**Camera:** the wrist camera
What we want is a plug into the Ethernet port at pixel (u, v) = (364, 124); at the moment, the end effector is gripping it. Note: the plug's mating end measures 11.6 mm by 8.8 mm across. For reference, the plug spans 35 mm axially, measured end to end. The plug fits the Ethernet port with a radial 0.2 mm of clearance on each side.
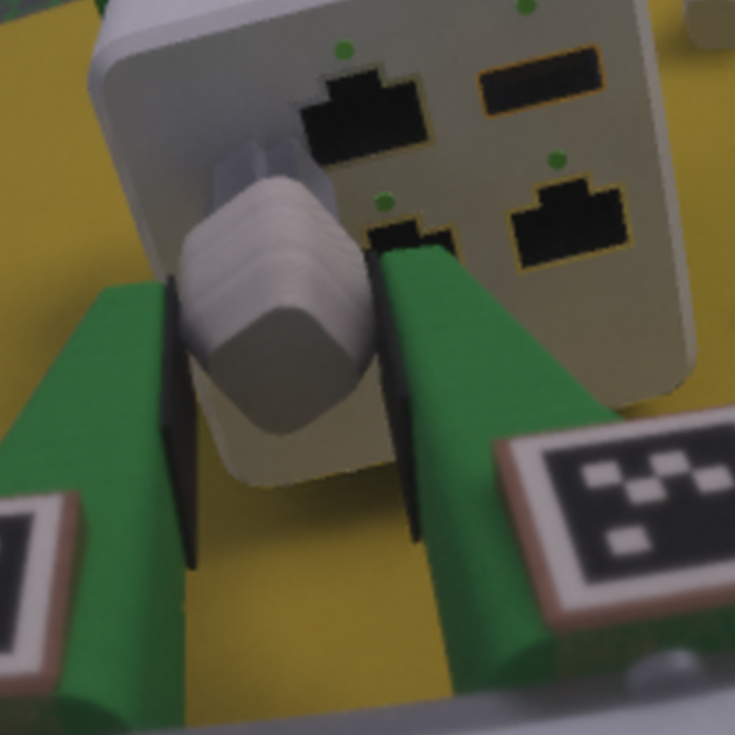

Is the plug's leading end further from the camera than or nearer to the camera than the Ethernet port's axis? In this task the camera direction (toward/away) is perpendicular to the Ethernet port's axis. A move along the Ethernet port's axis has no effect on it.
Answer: Further

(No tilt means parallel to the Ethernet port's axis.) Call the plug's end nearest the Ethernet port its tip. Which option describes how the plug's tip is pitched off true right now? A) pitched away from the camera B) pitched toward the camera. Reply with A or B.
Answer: A

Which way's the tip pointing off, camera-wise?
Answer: Away from the camera.

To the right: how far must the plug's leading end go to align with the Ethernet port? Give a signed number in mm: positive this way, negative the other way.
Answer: 10.4

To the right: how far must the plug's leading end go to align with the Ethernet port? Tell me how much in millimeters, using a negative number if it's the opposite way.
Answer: 10.4

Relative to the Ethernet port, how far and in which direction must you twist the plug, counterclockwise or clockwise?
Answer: Twist it 23° clockwise.

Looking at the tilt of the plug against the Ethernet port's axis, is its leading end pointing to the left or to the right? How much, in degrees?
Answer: Left, 2°

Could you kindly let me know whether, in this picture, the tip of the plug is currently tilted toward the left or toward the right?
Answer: The tip is tilted toward the left.
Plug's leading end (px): (267,190)
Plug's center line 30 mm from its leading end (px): (281,342)
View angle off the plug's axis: 25°
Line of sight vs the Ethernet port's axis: 25°
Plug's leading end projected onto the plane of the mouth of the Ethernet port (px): (266,183)
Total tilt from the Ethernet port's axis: 3°
